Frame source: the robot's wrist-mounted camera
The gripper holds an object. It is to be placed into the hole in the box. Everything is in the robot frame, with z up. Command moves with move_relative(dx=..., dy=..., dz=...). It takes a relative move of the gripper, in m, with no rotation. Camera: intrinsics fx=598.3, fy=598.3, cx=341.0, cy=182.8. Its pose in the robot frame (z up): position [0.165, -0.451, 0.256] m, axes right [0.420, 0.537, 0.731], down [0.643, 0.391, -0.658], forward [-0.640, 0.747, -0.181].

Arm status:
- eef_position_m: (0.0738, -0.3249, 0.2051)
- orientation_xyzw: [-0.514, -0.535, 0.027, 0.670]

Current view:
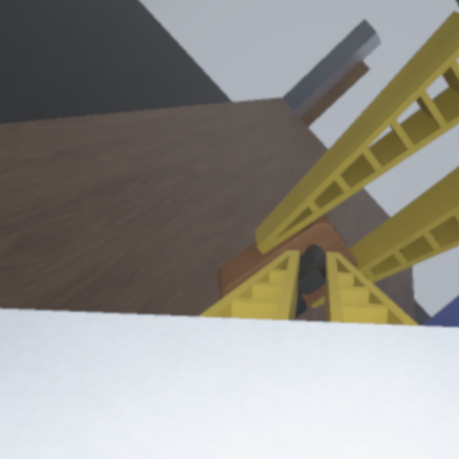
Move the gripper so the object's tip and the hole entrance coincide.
move_relative(dx=-0.0111, dy=0.0139, dz=-0.0052)
